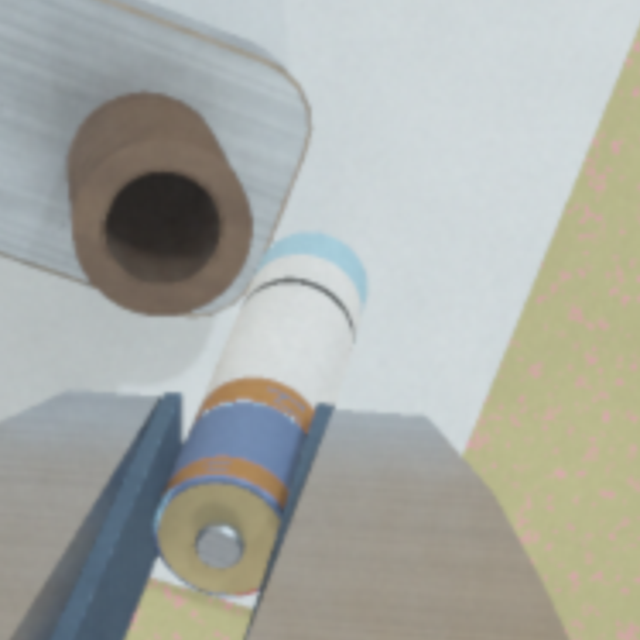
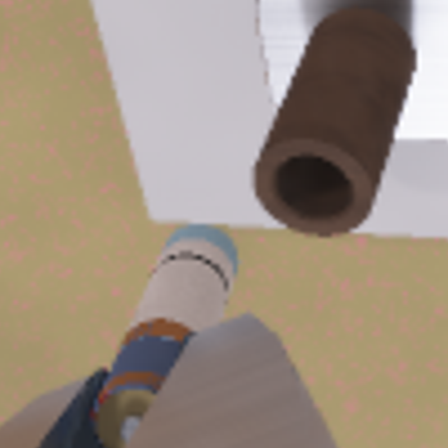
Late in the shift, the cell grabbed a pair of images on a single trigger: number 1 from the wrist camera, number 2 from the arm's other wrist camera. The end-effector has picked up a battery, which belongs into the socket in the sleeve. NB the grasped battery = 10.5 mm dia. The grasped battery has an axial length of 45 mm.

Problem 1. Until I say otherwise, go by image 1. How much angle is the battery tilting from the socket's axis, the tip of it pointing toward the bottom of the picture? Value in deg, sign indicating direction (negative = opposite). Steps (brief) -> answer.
Tip at [312, 281]
30 mm back along its center line: [255, 443]
If it were straight, that would be at [364, 369]
The difference has a component of 74.4 px toward the bottom of the picture
At about 12.2 px/mm, that's 74.4 / 12.2 = 6.1 mm
Its back end leans asin(6.1 / 30) = 12° that way, so its tip points toward the top of the picture
Answer: -12
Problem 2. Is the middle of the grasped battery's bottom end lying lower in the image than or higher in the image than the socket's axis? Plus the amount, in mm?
Lower, 2.8 mm
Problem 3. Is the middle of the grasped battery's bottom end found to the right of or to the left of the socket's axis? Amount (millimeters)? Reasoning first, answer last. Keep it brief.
Tip at [312, 281], socket at [163, 229]
Gap along the axis ≈ 13.1 mm
Pushed straight in, it lands at [295, 251]
Its miss has a component of 131.4 px right
Scale that way ≈ 10.15 px/mm
Offset = 131.4 / 10.15 = 12.9 mm
Answer: Right, 12.9 mm
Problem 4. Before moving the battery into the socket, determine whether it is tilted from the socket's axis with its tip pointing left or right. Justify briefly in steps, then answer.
Tip at [312, 281]
30 mm back along its center line: [255, 443]
If it were straight, that would be at [364, 369]
The difference has a component of 106.8 px left
At about 12.6 px/mm, that's 106.8 / 12.6 = 8.5 mm
Its back end leans asin(8.5 / 30) = 16° that way, so its tip points right
Answer: Right
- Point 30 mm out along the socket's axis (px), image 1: [185, 303]
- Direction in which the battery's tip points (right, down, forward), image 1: [0.10, -0.42, 0.90]
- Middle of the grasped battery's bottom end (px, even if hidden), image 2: [201, 257]
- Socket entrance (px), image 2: [312, 189]
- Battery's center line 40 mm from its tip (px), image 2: [145, 408]
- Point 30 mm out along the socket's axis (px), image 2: [256, 340]
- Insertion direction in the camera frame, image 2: [0.25, -0.67, 0.70]
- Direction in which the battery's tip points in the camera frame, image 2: [0.10, -0.42, 0.90]
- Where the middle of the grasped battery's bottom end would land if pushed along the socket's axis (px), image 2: [227, 197]
